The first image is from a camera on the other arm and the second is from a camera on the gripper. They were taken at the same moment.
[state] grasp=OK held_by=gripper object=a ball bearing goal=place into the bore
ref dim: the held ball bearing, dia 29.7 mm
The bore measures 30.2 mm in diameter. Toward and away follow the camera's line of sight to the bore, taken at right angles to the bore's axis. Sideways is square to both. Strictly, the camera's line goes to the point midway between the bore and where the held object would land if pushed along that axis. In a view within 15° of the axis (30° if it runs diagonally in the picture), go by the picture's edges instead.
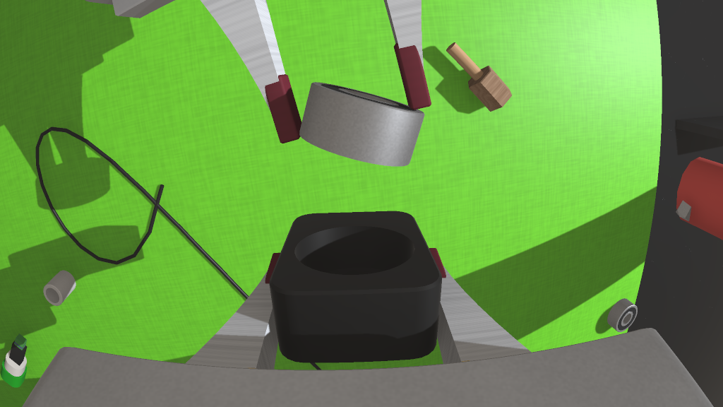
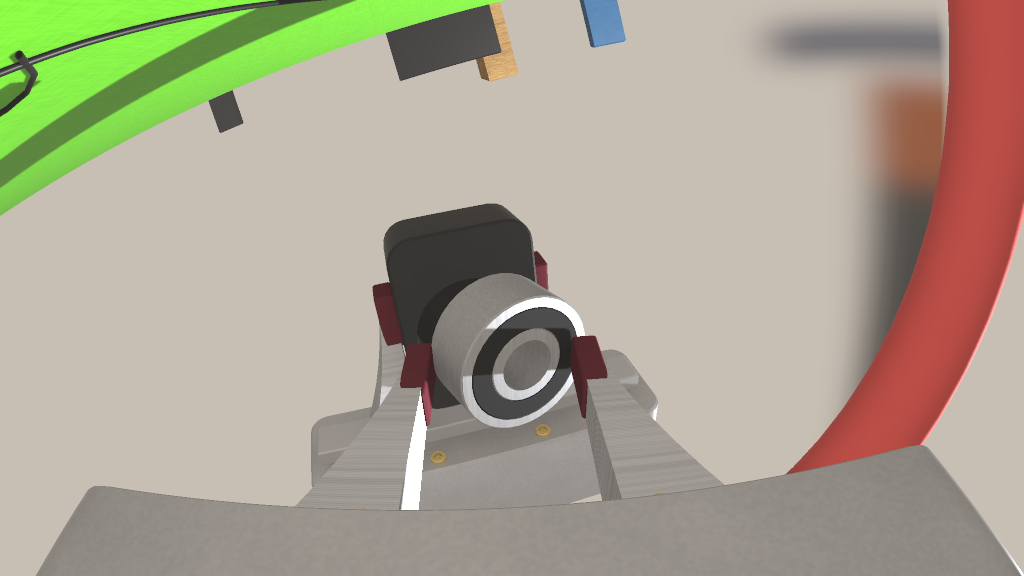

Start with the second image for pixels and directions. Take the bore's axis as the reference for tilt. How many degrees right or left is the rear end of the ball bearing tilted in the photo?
15° right.
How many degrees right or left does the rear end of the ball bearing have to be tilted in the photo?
15° left.
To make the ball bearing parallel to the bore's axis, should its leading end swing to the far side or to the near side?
Far side
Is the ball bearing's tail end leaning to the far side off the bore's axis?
Yes
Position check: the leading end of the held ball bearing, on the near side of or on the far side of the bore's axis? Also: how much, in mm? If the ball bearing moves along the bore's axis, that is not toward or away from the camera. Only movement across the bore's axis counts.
Near side, 10 mm
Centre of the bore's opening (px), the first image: x=354, y=246
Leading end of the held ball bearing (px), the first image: x=355, y=145
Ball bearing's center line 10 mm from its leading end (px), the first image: x=365, y=109
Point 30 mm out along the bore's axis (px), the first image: x=351, y=126
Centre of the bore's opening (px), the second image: x=473, y=331
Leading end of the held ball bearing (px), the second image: x=493, y=337
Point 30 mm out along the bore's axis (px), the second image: x=502, y=392
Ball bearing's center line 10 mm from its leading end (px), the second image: x=518, y=358
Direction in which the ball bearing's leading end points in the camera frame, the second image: [-0.53, -0.35, 0.77]
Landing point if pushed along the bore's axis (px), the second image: x=471, y=296
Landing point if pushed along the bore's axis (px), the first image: x=357, y=232
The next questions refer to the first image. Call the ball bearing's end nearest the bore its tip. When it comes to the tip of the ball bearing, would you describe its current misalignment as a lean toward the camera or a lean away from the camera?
Away
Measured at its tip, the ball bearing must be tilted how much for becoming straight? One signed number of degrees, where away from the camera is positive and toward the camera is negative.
-4°
